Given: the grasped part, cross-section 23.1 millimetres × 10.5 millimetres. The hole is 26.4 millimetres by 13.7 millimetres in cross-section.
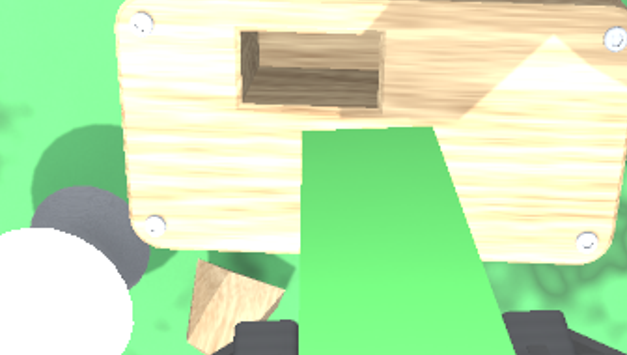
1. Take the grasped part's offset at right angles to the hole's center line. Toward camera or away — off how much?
8 mm away from the camera.

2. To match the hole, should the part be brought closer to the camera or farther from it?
Closer

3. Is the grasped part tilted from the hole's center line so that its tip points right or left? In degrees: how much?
Left, 4°

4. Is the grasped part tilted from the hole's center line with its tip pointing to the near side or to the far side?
Far side

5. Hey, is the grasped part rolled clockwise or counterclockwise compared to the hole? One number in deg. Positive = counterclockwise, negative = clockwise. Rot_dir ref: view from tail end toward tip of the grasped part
3

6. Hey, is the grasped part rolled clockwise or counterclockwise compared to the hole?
Counterclockwise
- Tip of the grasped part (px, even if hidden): (367, 156)
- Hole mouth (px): (309, 71)
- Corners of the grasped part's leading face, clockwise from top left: (304, 132), (429, 127), (428, 180), (306, 184)
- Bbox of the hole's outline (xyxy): [239, 31, 380, 109]
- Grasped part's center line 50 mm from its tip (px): (384, 261)
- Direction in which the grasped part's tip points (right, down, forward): [-0.02, -0.49, 0.87]
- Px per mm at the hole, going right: 5.3

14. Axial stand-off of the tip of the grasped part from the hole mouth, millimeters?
Unclear when looking along the axis: about 4 to 27 mm. A look from the side would help.
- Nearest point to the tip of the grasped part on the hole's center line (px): (301, 98)
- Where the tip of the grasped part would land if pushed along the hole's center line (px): (370, 125)
